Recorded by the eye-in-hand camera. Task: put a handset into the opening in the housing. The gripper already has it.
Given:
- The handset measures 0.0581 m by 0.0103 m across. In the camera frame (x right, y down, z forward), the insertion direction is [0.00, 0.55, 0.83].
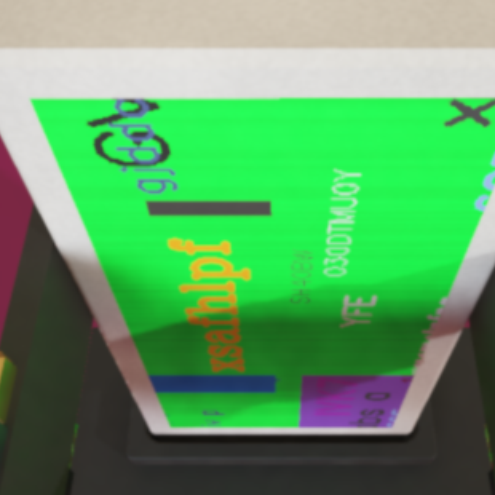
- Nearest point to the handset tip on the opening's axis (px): (281, 398)
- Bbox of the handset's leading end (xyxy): [156, 394, 406, 429]
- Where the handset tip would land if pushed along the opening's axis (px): (281, 418)

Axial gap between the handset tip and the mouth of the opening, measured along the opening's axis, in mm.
Hard to tell from nearly end-on: about 0 to 11 mm. A look from the side would settle it.
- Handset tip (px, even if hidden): (281, 411)

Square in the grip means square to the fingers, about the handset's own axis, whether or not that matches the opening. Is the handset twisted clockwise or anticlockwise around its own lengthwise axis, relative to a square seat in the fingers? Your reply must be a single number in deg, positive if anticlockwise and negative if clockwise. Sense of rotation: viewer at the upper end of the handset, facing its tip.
0
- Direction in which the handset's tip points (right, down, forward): [0.00, 0.61, 0.79]
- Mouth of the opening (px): (281, 406)
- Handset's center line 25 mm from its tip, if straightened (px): (281, 377)
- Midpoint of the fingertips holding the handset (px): (281, 226)
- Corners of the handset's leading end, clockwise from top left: (160, 394), (402, 394), (406, 429), (156, 429)

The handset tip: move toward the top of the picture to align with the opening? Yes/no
Yes

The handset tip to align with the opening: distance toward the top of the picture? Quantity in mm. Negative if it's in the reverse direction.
2.9

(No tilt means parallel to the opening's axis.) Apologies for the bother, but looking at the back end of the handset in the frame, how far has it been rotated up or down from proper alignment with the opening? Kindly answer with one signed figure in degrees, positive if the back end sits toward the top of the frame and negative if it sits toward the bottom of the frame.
+4°

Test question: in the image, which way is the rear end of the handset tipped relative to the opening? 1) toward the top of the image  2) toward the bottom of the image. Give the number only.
1
